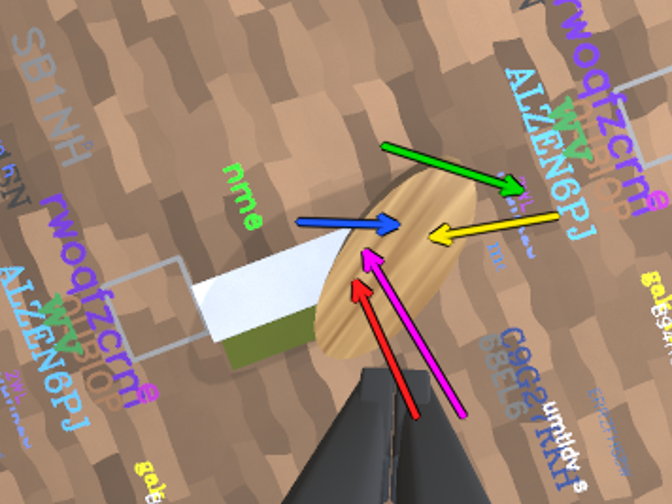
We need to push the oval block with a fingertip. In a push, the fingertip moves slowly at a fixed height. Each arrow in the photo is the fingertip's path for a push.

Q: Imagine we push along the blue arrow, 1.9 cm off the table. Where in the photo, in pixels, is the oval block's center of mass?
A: [395, 252]

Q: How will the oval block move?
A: It slides, and turns clockwise by about 25° (seen from above).
